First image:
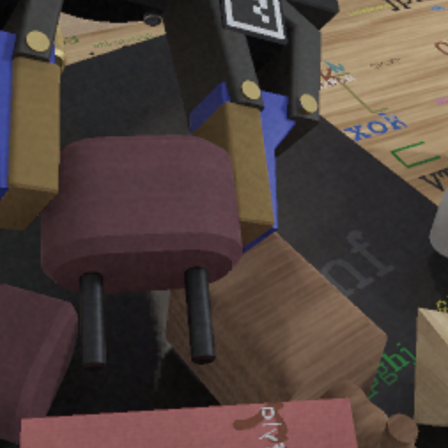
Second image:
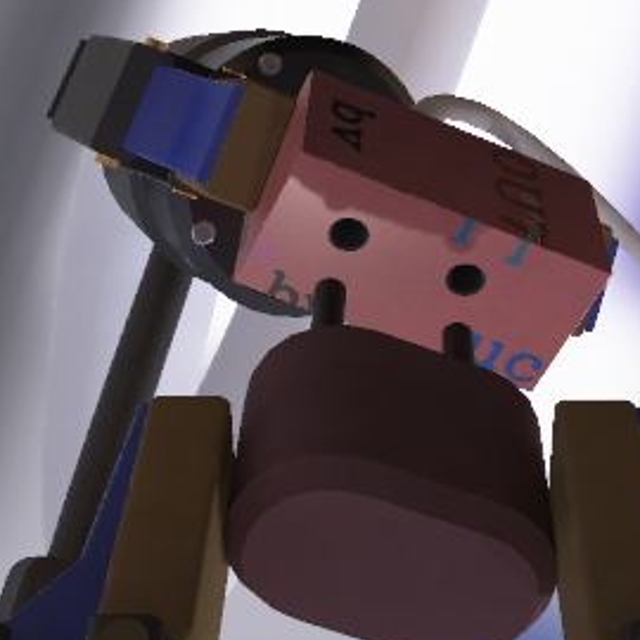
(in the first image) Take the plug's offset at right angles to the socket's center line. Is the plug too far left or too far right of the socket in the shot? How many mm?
Left, 1.6 mm

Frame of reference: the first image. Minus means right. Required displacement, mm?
-1.6 mm

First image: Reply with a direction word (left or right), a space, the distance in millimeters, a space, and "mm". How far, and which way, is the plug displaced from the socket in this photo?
left 1.6 mm

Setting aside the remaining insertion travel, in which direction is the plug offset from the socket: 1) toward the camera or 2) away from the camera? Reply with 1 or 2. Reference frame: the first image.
1
